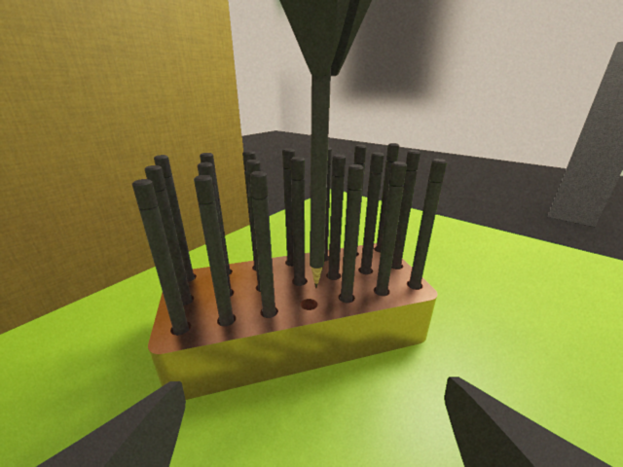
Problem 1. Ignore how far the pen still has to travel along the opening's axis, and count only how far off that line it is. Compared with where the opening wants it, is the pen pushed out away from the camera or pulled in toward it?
Pulled in

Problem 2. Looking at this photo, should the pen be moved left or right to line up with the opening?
It should be moved left.

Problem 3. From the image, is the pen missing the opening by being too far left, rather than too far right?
No
